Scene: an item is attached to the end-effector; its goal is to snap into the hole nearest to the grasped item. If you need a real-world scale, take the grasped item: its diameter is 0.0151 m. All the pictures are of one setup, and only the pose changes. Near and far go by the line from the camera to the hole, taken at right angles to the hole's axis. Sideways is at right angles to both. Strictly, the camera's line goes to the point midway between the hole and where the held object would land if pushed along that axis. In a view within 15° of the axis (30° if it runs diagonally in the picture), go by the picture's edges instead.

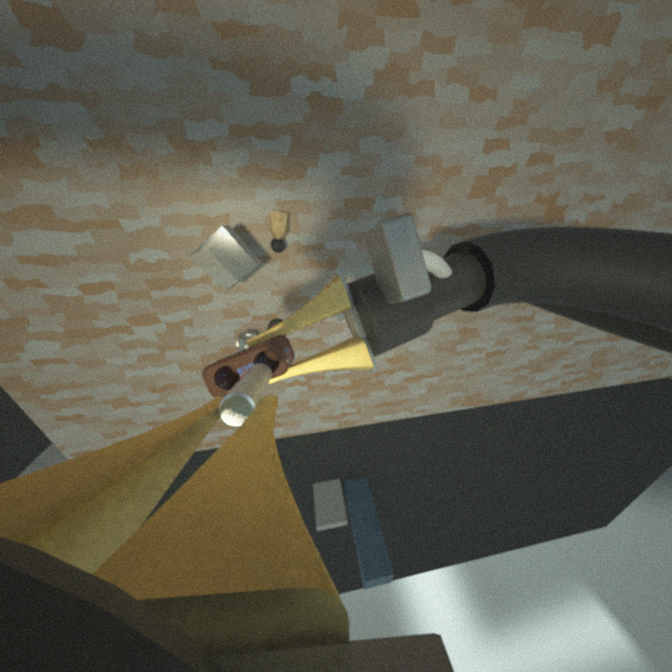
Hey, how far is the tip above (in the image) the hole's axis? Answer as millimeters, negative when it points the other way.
-3.0
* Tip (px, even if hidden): (260, 374)
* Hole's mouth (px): (266, 363)
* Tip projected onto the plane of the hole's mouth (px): (267, 366)

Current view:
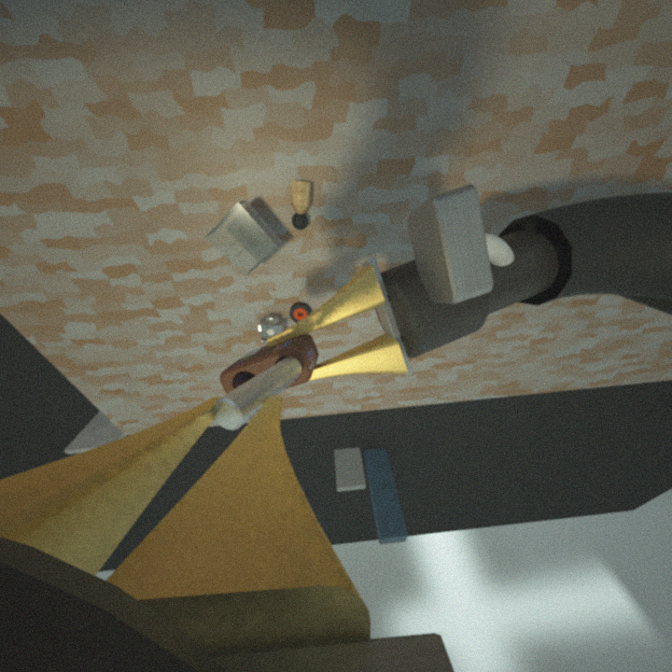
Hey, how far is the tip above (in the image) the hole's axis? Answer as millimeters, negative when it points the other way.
2.4
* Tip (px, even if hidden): (291, 367)
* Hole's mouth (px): (287, 369)
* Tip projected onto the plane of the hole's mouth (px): (292, 366)

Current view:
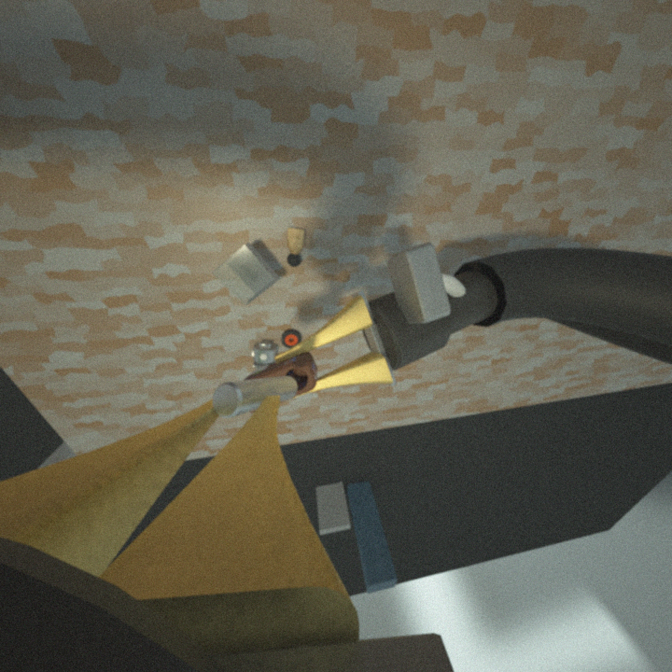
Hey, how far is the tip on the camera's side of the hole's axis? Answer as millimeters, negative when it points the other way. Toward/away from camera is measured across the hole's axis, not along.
2.9
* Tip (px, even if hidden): (287, 387)
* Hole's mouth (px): (296, 379)
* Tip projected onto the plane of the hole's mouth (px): (293, 374)

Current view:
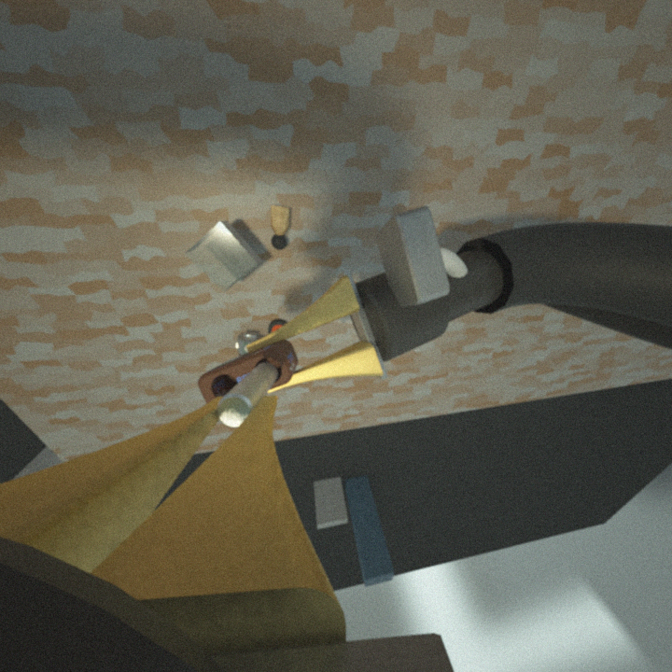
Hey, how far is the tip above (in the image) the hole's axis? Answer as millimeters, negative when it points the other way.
0.0
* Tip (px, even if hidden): (266, 373)
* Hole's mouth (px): (268, 371)
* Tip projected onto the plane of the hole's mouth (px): (268, 371)

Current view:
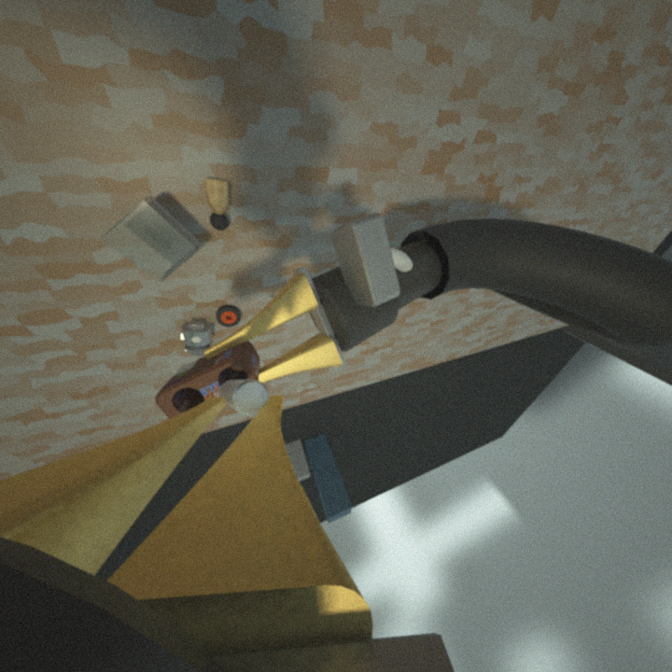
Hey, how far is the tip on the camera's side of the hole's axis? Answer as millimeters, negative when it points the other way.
-2.9
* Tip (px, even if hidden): (231, 391)
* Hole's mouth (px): (233, 379)
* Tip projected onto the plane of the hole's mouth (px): (234, 383)

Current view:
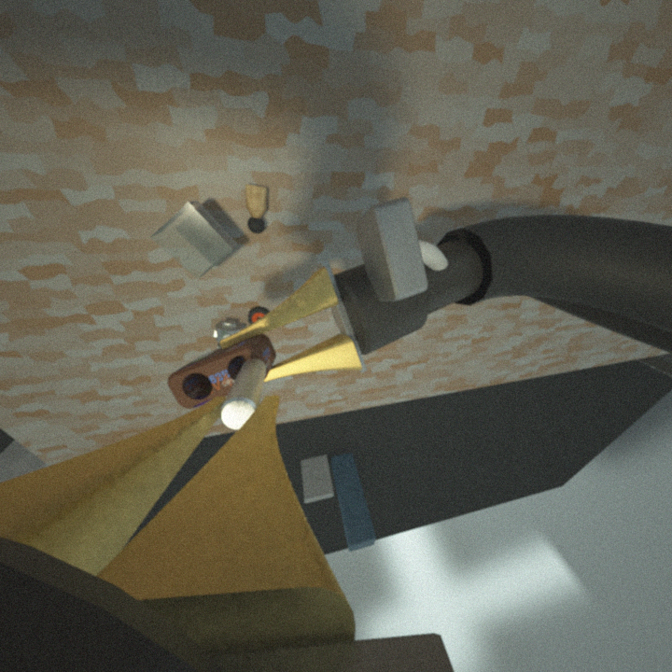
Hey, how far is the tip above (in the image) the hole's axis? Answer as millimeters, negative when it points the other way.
0.4
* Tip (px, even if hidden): (254, 369)
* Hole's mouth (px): (242, 369)
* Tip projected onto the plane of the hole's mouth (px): (255, 367)

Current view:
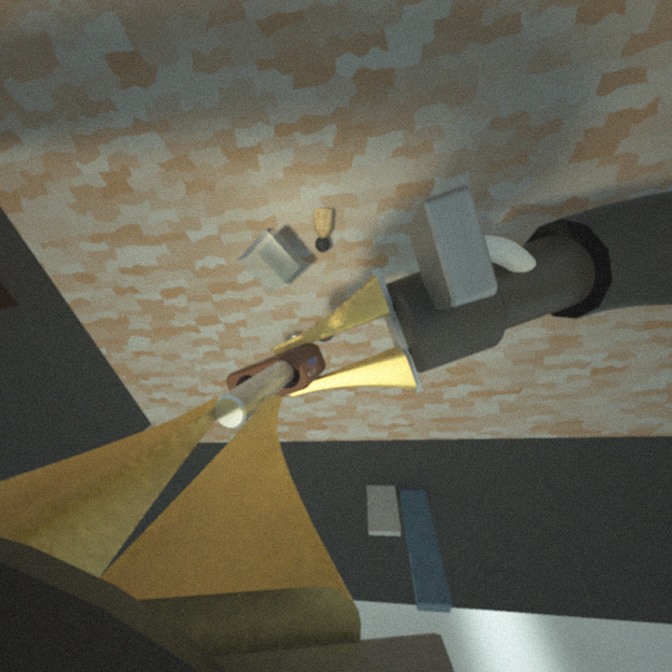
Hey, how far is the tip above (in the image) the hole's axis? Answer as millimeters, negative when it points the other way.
3.3
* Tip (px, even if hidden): (283, 371)
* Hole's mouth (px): (286, 375)
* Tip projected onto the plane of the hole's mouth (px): (285, 370)

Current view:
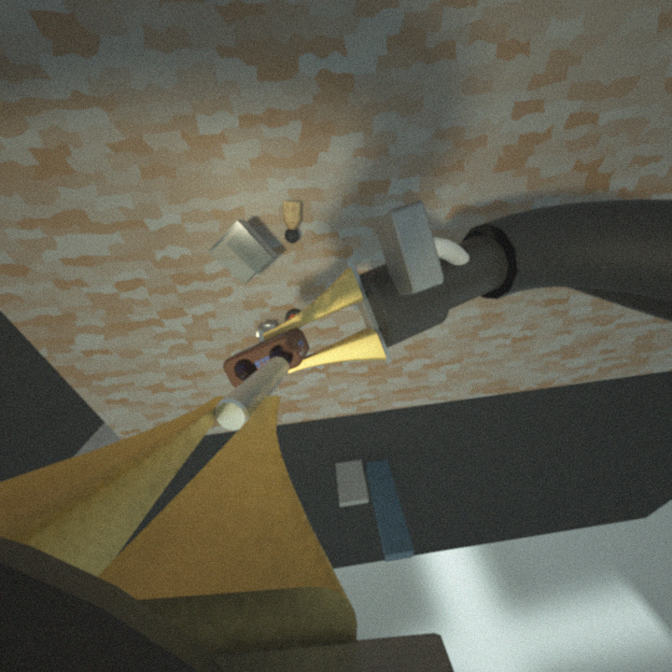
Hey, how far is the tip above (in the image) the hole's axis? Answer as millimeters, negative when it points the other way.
0.2
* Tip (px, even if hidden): (278, 367)
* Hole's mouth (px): (281, 355)
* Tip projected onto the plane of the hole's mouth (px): (288, 355)
